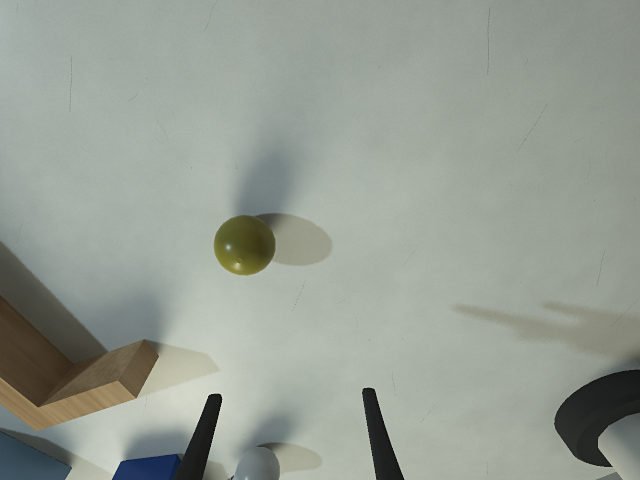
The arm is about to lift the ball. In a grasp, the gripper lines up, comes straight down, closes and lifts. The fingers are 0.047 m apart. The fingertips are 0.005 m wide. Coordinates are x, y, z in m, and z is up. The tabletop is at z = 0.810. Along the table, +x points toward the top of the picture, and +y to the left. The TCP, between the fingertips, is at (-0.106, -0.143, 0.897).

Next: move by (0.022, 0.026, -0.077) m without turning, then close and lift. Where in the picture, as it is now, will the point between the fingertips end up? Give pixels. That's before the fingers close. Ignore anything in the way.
(247, 236)

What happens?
It's held firmly, and lifts cleanly.

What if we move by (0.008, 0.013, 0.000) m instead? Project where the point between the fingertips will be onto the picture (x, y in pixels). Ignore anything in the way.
(252, 378)

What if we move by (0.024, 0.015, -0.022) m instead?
(251, 298)
